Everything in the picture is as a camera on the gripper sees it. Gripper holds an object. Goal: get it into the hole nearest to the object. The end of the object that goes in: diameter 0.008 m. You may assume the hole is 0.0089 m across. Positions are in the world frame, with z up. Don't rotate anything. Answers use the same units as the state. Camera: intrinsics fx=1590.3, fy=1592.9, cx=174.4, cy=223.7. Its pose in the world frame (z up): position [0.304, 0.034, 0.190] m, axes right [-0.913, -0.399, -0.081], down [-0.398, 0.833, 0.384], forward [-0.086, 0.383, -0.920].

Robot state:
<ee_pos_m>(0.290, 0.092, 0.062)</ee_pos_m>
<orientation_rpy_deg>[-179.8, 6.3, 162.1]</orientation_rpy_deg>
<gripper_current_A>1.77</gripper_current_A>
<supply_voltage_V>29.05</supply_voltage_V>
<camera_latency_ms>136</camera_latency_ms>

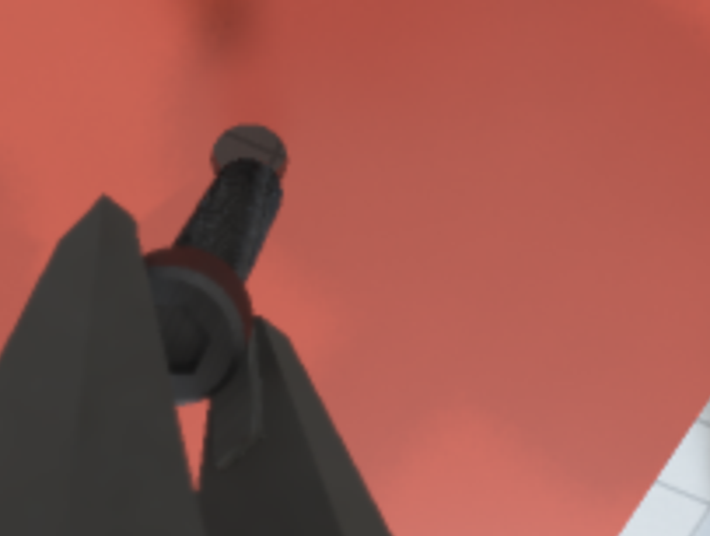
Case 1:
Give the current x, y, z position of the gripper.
(0.290, 0.092, 0.062)

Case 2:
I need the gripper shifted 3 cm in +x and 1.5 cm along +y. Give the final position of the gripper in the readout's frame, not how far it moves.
(0.320, 0.107, 0.062)

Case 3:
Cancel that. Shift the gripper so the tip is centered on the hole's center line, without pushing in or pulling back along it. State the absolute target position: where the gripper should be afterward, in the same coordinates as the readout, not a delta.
(0.290, 0.092, 0.062)
